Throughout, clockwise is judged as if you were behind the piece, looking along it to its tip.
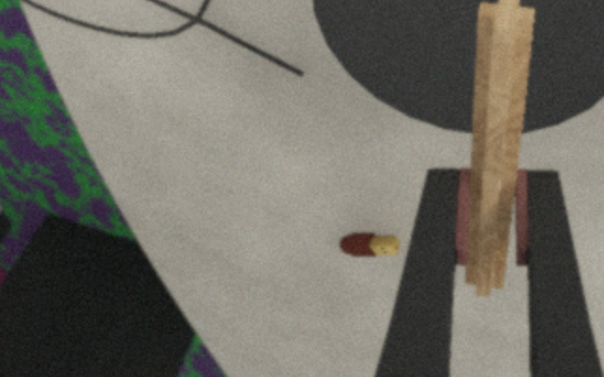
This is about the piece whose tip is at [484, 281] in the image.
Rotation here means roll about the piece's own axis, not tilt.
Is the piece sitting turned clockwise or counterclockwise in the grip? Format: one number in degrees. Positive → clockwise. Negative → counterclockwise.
7
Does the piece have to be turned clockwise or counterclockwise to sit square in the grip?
Counterclockwise
